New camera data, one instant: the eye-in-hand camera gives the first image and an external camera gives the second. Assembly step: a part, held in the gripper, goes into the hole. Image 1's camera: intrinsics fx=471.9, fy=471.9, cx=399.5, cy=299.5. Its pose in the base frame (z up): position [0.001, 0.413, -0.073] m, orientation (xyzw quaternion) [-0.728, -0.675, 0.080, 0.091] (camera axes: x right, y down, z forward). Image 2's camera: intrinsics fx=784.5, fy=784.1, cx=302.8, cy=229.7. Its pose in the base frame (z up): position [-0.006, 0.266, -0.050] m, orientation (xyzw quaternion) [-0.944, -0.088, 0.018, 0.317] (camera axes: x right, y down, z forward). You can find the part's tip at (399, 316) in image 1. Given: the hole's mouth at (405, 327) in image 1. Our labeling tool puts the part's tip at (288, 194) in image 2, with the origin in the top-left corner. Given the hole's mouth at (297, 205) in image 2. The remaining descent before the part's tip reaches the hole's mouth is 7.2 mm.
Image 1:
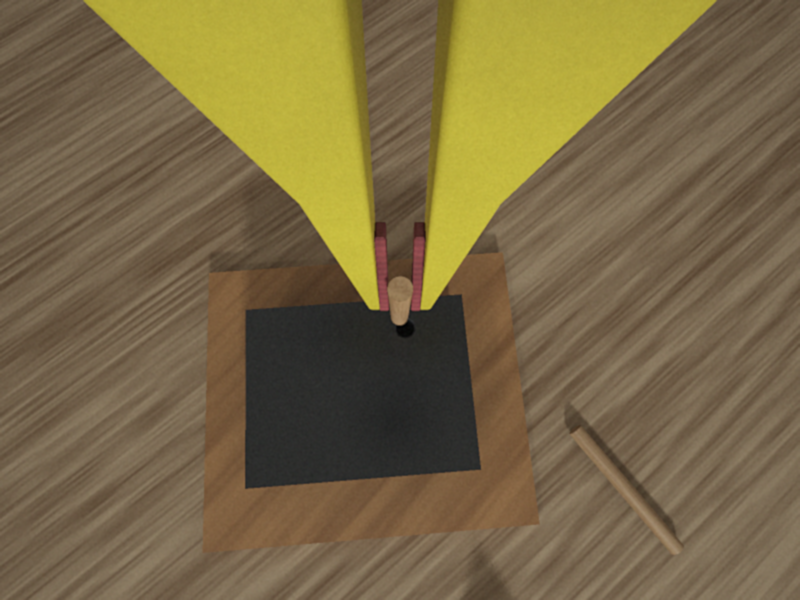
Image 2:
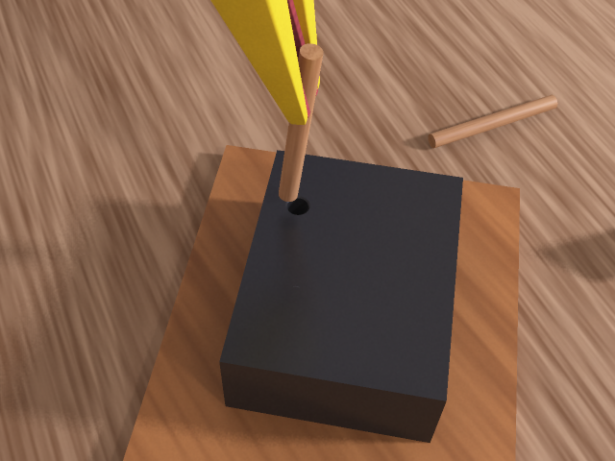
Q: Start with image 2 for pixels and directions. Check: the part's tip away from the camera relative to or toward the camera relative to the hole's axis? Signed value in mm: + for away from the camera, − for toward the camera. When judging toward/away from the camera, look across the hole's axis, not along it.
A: -1.4
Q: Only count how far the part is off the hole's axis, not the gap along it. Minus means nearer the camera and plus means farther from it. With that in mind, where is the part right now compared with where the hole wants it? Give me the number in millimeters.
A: -1.4 mm
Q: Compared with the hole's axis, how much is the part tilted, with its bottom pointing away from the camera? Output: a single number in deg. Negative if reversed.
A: 1
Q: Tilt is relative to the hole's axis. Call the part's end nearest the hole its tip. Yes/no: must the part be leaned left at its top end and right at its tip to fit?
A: yes
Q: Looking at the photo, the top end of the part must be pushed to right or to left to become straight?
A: left
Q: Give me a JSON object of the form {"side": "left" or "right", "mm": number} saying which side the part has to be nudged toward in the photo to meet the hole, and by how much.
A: {"side": "right", "mm": 3.1}
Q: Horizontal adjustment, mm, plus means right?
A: 3.1 mm
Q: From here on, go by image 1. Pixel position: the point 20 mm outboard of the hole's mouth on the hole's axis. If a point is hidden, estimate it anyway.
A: (406, 316)
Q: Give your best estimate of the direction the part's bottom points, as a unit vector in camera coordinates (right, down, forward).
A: [0.00, 0.14, 0.99]
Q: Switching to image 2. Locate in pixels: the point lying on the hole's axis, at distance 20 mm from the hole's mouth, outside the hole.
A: (298, 162)
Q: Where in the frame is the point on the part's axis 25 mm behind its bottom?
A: (297, 139)
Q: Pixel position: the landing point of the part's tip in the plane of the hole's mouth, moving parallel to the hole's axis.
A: (287, 208)
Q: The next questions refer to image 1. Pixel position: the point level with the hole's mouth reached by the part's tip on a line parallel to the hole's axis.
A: (399, 320)
